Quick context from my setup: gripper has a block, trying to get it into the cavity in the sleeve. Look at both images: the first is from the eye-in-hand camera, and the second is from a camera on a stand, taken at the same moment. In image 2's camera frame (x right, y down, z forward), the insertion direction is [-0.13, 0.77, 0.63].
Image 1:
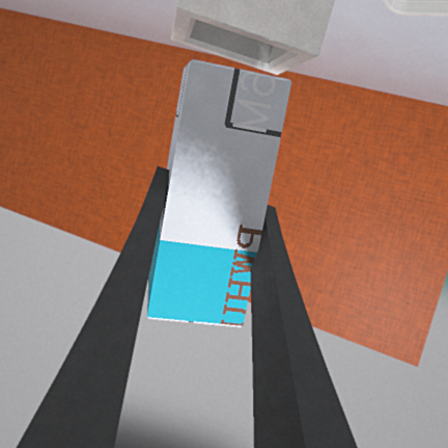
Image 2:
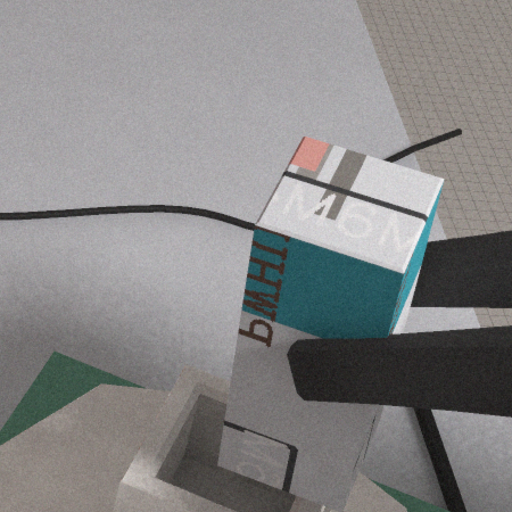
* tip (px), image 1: (233, 72)
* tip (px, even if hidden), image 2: (299, 443)
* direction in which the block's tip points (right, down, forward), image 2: [-0.03, 0.72, 0.69]
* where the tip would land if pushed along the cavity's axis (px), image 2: (289, 474)
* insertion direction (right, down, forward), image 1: [0.27, -0.96, -0.04]
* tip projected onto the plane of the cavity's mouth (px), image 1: (242, 39)
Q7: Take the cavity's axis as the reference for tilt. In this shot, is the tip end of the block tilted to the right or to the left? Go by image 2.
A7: It's tilted to the right.
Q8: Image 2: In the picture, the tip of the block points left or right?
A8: right
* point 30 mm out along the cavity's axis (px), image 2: (263, 378)
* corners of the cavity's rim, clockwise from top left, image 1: (196, 20), (292, 53), (266, 67), (188, 41)
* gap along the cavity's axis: 12.5 mm
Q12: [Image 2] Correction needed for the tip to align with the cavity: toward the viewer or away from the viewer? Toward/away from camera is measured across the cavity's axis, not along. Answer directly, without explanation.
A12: away
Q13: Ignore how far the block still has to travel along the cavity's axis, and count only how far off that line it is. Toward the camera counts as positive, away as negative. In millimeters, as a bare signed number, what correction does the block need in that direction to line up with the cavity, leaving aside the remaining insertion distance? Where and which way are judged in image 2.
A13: -1.2
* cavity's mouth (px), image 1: (235, 47)
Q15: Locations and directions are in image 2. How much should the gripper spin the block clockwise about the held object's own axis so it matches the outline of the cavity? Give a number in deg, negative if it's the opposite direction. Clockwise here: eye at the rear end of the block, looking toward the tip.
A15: -0.7
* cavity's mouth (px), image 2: (240, 454)
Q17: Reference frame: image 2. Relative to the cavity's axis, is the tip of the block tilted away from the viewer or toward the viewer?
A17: away
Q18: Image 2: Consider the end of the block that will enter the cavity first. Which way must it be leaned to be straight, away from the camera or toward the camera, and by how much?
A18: Toward the camera, 5.7°
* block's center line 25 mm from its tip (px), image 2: (312, 383)
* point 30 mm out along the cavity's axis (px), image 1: (215, 120)
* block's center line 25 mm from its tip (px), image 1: (221, 140)
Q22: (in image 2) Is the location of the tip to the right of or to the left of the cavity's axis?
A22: right
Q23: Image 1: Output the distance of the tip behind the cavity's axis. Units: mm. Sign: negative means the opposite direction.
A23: -14.3
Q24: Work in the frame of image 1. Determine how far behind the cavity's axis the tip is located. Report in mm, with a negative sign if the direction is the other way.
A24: -14.3
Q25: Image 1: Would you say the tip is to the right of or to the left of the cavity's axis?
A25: right
